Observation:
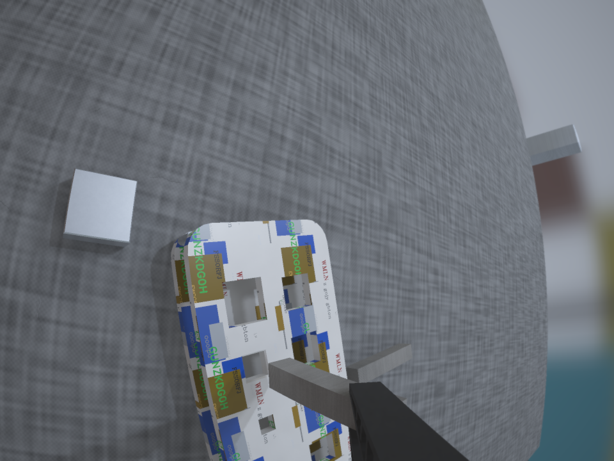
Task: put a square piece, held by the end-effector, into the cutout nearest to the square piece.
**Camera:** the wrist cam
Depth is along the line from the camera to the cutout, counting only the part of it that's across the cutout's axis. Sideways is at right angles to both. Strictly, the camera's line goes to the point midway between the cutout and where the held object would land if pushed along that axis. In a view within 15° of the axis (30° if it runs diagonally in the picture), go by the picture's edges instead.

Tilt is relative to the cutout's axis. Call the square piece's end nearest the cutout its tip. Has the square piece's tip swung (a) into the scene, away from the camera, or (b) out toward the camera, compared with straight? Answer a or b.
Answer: b
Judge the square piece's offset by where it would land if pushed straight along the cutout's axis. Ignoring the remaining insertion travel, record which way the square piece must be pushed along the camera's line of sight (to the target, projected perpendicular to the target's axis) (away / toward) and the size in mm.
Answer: Toward, 5.7 mm
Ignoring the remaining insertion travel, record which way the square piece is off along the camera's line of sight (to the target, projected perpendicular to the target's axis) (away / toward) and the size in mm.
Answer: Away, 5.7 mm
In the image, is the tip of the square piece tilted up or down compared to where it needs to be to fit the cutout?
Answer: up
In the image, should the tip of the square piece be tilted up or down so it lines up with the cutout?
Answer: down
